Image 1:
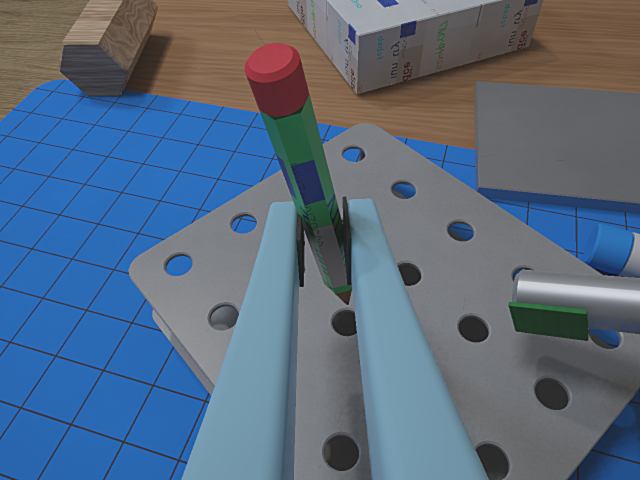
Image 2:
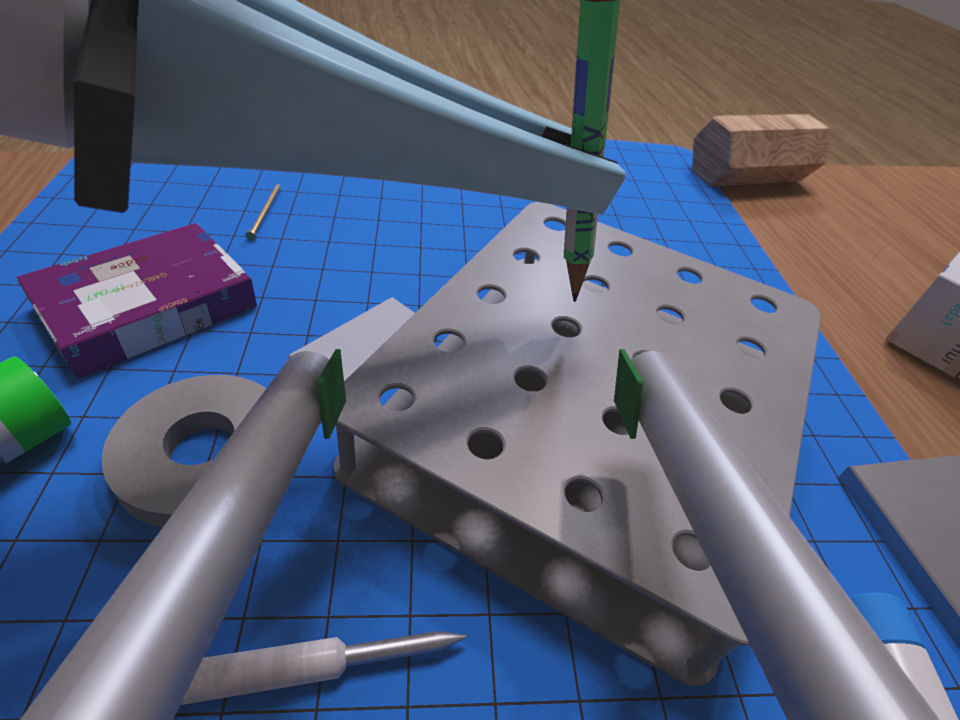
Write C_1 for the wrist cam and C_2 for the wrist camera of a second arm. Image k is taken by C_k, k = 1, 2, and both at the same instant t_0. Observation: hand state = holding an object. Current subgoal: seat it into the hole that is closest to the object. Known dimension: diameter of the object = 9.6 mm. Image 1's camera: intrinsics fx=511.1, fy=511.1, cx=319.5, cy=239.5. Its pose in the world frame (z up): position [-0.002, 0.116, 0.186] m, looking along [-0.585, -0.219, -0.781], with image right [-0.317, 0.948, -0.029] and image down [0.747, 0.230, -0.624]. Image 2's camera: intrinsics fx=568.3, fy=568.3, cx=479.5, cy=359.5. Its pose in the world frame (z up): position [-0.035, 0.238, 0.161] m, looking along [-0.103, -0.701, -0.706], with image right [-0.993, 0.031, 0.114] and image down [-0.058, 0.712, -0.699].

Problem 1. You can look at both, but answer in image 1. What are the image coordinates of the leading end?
x=347, y=303
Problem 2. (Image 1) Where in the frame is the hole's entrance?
x=347, y=322
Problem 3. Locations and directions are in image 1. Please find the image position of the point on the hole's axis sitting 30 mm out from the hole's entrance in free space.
x=348, y=270
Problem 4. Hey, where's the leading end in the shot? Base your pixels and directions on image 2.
x=574, y=301
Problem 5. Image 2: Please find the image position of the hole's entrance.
x=566, y=326
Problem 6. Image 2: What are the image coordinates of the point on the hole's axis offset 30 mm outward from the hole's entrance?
x=588, y=254
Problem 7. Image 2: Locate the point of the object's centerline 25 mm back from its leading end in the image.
x=580, y=232
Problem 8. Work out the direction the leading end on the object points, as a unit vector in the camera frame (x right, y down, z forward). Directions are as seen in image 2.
[0.03, 0.77, 0.63]
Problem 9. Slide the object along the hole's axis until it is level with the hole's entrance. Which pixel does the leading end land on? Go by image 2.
x=567, y=326
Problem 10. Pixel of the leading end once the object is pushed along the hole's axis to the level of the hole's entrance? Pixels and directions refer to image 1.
x=347, y=321
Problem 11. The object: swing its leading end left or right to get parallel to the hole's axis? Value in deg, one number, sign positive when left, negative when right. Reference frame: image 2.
10
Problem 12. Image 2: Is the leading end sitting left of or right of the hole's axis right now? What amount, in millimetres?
0 mm
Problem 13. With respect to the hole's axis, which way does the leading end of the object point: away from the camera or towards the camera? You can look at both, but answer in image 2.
towards
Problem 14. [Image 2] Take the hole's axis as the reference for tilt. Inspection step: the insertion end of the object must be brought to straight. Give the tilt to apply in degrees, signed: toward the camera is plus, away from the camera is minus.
-3°
